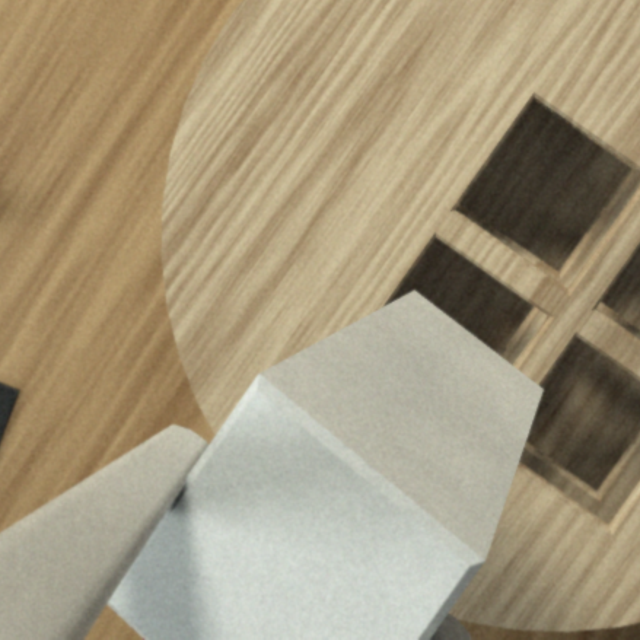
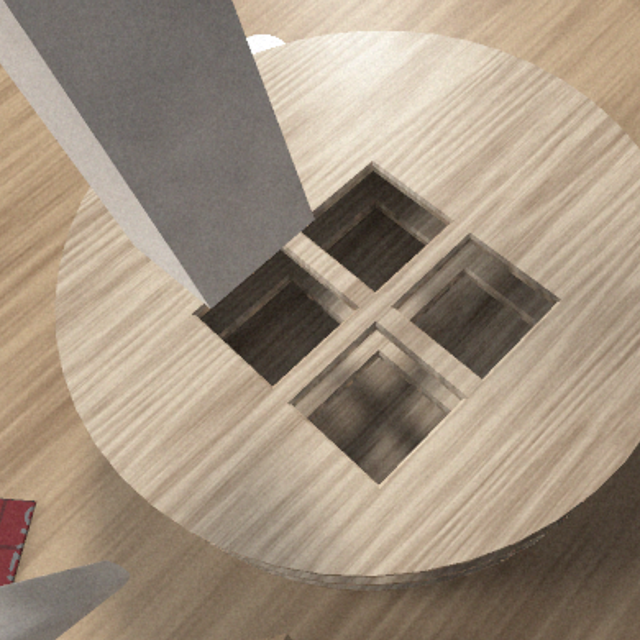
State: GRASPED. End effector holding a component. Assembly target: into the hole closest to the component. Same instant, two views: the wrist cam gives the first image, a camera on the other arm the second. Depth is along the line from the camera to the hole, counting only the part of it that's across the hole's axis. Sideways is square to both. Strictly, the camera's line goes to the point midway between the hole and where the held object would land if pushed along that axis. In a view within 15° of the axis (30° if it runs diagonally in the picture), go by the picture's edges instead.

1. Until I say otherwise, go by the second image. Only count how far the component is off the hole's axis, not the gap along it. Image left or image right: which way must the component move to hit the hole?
Image right
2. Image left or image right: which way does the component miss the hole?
Image left
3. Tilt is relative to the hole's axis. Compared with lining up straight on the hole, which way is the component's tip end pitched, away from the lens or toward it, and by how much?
Toward the lens, 11°
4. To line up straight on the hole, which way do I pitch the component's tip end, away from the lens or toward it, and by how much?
Away from the lens, 11°
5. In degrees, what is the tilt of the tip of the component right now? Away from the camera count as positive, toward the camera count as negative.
-11°
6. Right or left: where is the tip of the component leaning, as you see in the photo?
right
